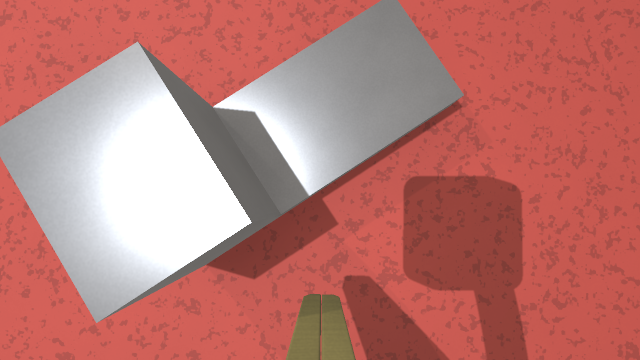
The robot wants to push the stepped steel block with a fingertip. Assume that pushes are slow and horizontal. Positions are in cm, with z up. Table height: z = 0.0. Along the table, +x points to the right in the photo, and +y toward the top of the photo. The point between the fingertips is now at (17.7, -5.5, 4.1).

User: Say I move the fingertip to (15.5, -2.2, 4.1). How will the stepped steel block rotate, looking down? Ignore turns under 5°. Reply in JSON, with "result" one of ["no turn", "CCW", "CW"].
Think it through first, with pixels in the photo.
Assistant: The push goes from (321, 300) to (252, 195).
In the photo, it goes mostly up.
The center of mass is at (239, 156). Projected to the push's height, it's at (226, 149).
The push's line passes through the center of mass.
Pushing up, through the center of mass, slides it with almost no turn.
Answer: {"result": "no turn"}
